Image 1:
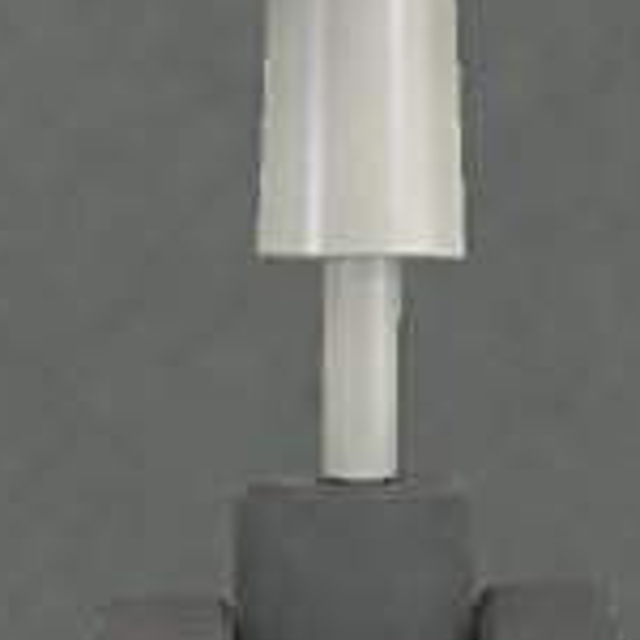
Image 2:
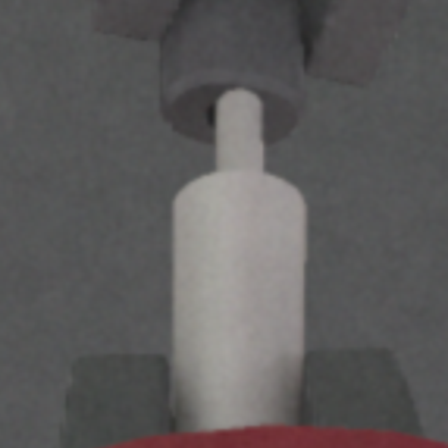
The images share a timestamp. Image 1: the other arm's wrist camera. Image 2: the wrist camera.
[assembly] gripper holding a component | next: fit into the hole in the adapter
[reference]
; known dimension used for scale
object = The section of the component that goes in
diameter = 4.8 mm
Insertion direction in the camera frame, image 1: [0.04, 1.00, 0.06]
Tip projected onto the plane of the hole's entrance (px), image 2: (239, 100)
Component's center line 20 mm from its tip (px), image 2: (239, 257)
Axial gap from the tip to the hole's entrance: 0 mm
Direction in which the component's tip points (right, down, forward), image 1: [0.00, 0.99, 0.11]
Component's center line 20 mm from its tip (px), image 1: (361, 168)
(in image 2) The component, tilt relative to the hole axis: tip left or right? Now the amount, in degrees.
Right, 1°
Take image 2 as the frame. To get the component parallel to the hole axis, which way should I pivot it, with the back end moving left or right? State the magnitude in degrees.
Right, 1°
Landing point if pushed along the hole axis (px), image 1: (359, 480)
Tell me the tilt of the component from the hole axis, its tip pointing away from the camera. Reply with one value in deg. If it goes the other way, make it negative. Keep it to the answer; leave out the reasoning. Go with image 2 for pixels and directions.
3
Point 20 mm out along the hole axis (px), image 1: (348, 179)
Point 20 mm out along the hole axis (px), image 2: (233, 275)
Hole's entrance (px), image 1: (358, 478)
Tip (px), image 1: (358, 476)
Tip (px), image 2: (239, 102)
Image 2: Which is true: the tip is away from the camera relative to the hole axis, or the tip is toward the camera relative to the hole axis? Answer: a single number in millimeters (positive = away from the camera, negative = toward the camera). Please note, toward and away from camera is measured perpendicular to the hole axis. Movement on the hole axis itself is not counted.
-3
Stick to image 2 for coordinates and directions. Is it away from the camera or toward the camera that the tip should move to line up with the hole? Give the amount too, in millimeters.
Away, 3 mm
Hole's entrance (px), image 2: (228, 116)
